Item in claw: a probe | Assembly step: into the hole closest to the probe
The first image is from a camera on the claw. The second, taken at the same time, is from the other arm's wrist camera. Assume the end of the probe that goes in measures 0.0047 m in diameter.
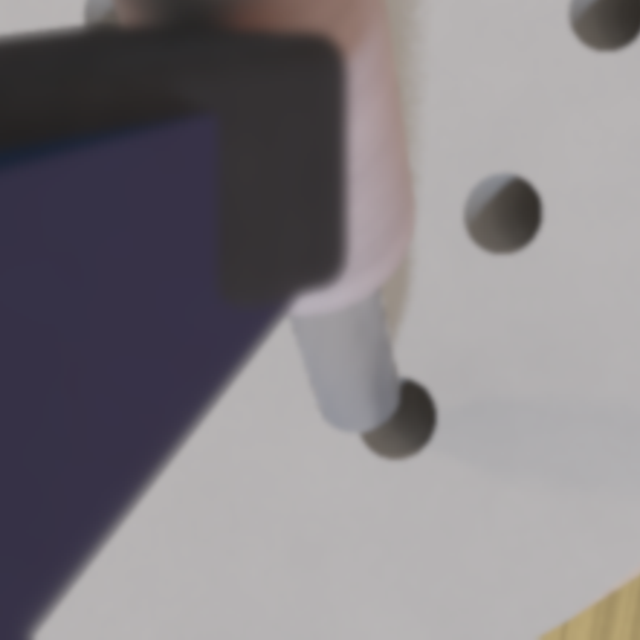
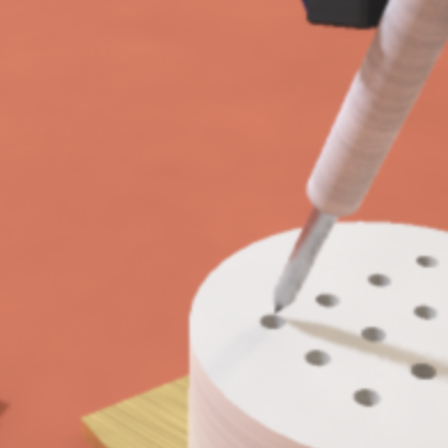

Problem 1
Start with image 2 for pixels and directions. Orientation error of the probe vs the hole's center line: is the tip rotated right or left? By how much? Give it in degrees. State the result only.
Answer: 11.6° left

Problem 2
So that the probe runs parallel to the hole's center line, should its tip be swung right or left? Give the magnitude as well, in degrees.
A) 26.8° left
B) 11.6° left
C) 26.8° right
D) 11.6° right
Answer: D

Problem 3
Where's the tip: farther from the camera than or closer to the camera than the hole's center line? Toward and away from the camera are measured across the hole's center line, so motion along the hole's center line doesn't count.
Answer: Farther

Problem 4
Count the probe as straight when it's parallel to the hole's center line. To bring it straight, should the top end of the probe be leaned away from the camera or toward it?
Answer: Lean it 26.2 degrees away from the camera.

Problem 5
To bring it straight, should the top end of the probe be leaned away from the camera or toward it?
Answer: Lean it 26.2 degrees away from the camera.

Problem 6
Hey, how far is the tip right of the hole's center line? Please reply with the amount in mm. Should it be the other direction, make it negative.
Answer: +1
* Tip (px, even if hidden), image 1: (366, 420)
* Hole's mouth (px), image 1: (397, 418)
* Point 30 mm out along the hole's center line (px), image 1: (142, 507)
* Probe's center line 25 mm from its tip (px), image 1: (336, 309)
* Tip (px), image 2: (276, 311)
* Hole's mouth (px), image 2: (272, 321)
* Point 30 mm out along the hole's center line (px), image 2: (281, 183)
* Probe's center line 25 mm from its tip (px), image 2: (309, 243)
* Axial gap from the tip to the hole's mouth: 2 mm
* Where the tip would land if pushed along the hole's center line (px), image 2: (275, 318)
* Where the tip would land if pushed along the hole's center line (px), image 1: (377, 416)

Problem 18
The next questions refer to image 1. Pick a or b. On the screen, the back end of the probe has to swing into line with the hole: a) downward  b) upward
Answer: a
